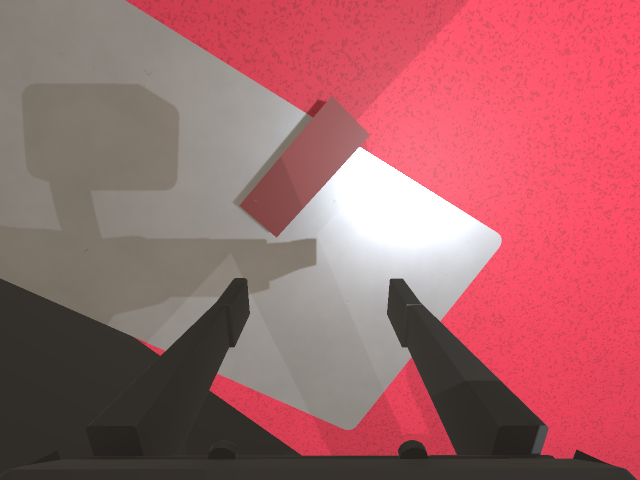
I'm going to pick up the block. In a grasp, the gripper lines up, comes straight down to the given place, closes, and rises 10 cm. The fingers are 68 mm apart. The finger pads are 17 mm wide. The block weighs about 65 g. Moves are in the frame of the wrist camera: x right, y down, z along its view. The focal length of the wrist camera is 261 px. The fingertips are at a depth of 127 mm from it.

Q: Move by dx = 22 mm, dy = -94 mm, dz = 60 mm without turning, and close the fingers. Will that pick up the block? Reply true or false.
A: false

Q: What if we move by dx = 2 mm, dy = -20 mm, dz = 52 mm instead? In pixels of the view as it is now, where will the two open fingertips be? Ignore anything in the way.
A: (273, 251) and (371, 251)

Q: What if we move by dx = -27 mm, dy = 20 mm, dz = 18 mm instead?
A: (209, 326) and (331, 326)

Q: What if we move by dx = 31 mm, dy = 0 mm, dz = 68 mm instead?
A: (314, 277) and (405, 277)

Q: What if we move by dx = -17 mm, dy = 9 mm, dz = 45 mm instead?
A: (241, 295) and (344, 295)
